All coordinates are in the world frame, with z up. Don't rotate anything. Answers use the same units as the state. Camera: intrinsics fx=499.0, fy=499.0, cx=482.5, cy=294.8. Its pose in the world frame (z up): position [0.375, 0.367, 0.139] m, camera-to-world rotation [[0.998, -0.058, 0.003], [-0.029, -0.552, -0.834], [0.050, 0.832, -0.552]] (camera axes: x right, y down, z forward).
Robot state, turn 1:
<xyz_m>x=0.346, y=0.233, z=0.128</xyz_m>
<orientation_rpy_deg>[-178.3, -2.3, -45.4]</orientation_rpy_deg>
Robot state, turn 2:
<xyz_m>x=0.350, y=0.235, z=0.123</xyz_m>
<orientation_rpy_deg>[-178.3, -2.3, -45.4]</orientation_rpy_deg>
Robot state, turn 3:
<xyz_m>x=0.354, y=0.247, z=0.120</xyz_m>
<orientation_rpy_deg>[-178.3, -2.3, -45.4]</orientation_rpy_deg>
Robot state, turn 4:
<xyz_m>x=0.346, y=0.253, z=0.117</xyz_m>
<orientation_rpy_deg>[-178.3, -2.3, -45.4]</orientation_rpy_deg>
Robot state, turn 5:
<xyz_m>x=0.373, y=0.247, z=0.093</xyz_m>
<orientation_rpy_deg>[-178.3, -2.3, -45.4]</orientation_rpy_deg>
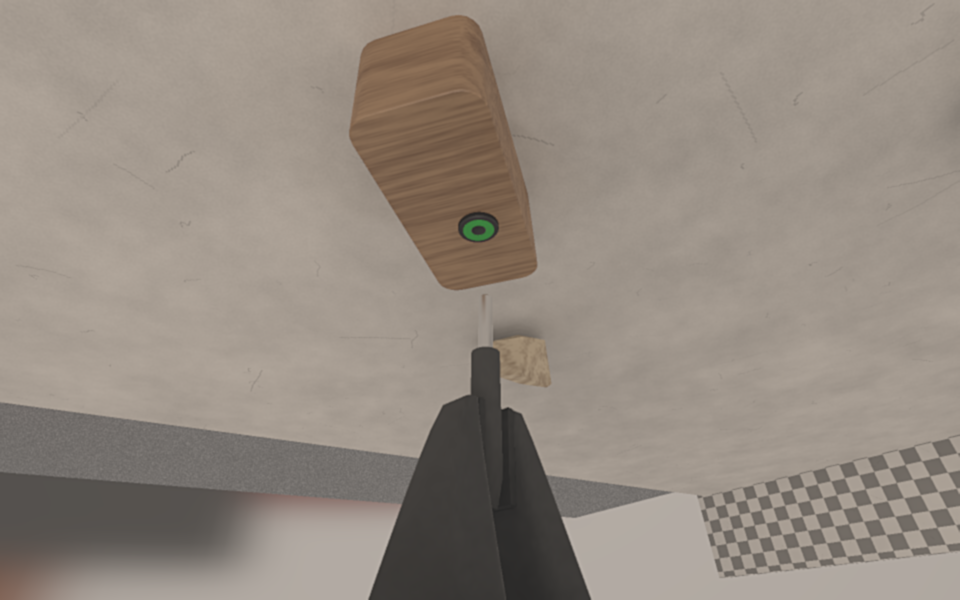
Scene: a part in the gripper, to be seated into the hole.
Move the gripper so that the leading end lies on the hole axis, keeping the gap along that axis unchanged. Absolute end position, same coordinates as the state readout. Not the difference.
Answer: x=0.372, y=0.248, z=0.093
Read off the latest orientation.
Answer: [-178.3, -2.3, -45.4]
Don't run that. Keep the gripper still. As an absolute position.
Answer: x=0.373, y=0.247, z=0.093
